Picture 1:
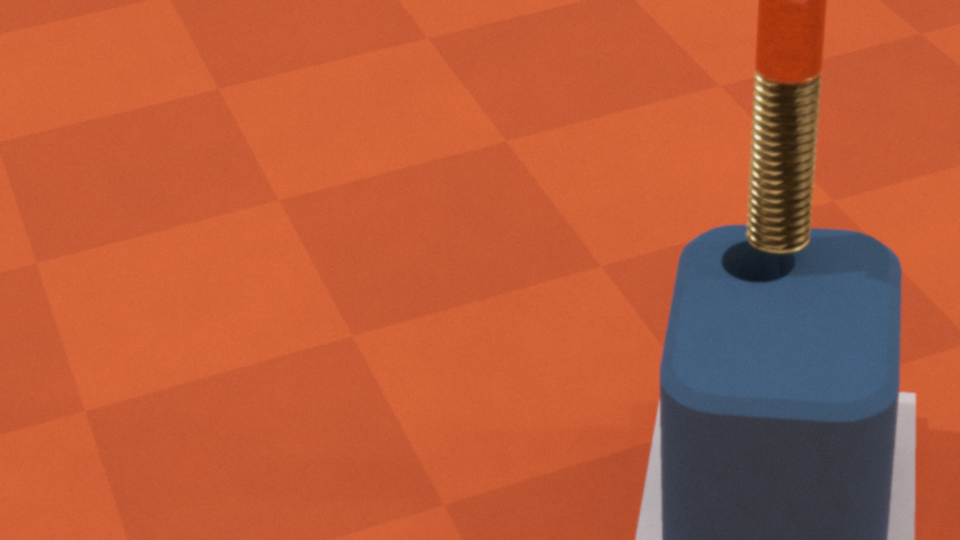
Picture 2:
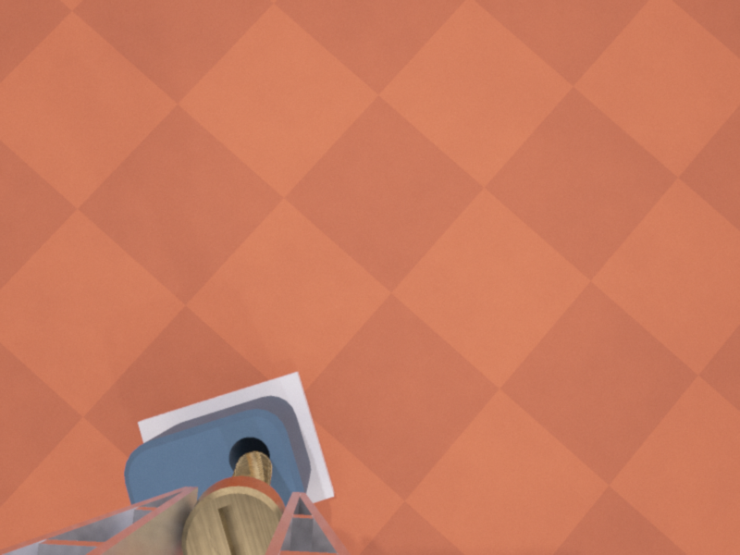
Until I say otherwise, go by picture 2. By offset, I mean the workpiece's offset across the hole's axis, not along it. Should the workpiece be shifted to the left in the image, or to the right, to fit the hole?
It should be shifted to the left.

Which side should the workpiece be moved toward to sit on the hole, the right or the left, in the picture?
left

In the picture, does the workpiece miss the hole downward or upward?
It misses downward in the picture.

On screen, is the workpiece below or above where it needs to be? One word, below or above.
below

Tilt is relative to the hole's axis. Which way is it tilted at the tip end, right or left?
left

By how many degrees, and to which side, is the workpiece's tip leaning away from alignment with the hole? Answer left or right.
4 degrees, left
